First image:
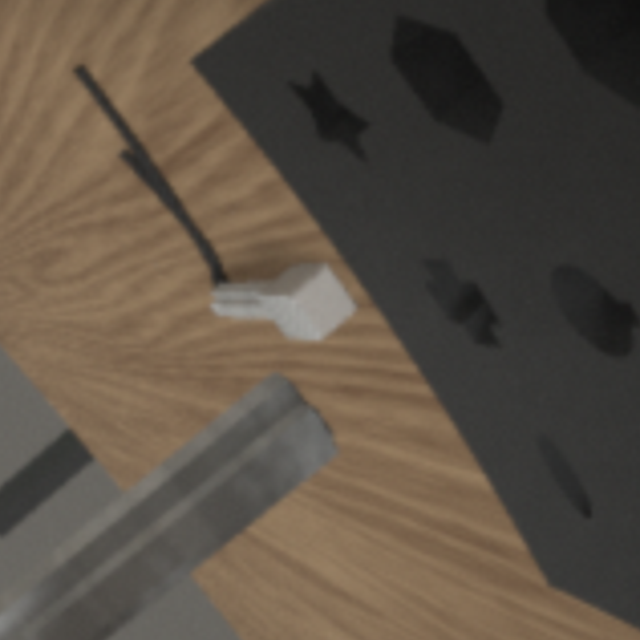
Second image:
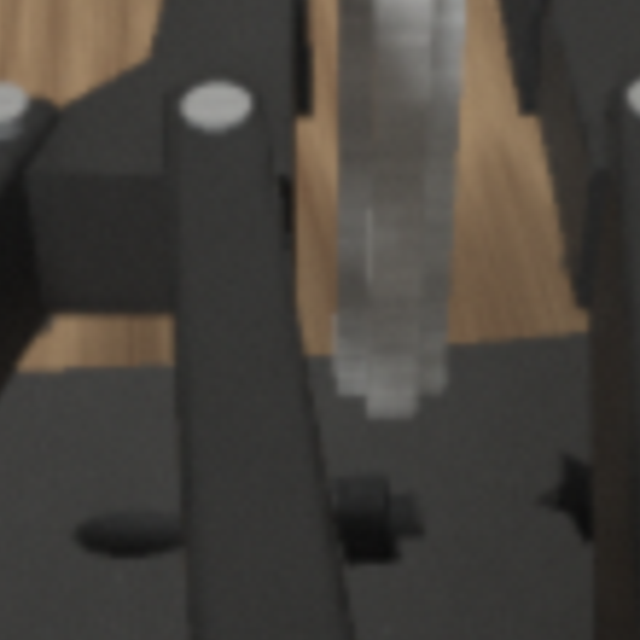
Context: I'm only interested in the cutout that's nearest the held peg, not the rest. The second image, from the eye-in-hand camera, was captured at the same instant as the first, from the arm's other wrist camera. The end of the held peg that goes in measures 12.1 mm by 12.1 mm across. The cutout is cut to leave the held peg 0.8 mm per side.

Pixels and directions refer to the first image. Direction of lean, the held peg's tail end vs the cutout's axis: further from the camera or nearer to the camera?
Further

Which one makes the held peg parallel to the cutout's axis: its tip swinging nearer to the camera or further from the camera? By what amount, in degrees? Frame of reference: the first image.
Further, 6.1°

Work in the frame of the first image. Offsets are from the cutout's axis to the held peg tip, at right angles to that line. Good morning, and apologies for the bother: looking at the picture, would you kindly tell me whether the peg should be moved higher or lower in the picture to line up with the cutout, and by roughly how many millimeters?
Lower, by 2.7 mm

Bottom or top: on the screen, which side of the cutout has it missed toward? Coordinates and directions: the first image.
top

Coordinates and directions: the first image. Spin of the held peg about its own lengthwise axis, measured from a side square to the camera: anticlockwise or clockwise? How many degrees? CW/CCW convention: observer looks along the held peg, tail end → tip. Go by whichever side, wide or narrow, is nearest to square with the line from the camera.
Clockwise, 24.6°

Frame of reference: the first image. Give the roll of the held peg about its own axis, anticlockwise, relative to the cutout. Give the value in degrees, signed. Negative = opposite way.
-5.5

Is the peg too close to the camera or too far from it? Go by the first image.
Too far

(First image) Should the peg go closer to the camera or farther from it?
Closer
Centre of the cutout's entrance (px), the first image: [461, 303]
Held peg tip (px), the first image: [309, 409]
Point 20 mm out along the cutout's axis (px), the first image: [356, 397]
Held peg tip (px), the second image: [388, 381]
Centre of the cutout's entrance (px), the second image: [366, 519]
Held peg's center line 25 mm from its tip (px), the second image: [394, 218]
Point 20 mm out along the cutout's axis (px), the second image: [373, 427]
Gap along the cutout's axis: 25.3 mm
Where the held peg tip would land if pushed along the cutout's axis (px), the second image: [379, 500]
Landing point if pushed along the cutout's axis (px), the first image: [443, 290]
